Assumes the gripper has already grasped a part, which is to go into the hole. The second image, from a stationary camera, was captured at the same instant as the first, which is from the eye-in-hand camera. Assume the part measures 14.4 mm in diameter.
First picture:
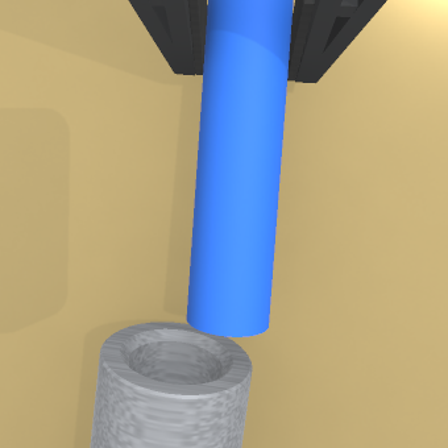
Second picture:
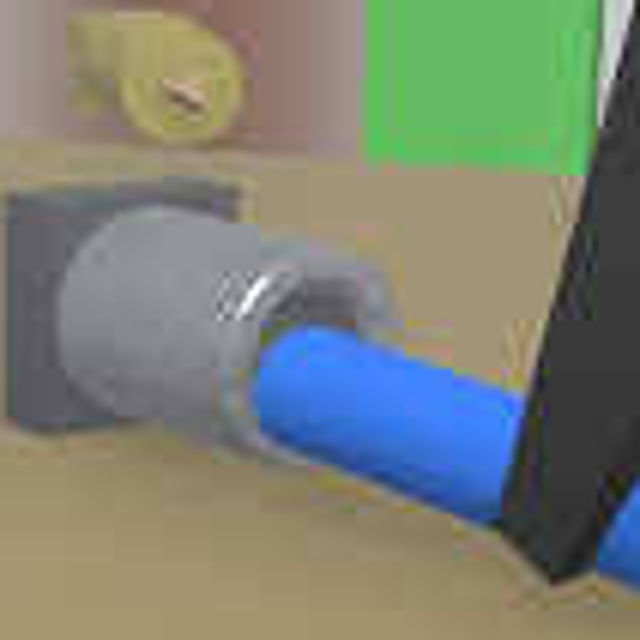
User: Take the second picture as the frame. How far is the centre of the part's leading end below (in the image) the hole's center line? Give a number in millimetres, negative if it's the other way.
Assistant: 3.4

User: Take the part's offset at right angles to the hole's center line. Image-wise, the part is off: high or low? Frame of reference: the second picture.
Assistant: Low

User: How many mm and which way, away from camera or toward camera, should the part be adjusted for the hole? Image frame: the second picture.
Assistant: 7.3 mm away from the camera.

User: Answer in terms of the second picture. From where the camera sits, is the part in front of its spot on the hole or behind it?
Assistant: in front

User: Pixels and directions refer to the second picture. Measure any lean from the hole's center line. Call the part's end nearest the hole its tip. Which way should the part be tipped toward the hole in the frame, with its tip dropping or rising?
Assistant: dropping

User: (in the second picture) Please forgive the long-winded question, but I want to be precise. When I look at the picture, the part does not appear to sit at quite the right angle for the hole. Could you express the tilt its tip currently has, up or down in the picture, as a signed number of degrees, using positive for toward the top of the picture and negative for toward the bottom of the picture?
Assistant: +3°

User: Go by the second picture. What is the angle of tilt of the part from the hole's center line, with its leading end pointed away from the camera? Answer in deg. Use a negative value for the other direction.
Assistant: -4

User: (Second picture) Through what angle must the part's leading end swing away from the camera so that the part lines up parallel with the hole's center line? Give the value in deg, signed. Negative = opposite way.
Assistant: 4
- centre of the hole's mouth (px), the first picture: (176, 354)
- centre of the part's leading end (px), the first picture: (227, 321)
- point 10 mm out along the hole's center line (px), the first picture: (183, 300)
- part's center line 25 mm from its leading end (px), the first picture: (237, 178)
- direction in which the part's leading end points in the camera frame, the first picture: [-0.07, 1.00, 0.06]
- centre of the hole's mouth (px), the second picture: (317, 360)
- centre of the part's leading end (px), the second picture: (302, 386)
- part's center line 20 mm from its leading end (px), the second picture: (425, 432)
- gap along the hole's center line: 7.0 mm
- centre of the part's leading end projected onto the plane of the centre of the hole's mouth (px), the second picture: (263, 374)
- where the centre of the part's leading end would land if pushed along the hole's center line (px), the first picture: (222, 359)
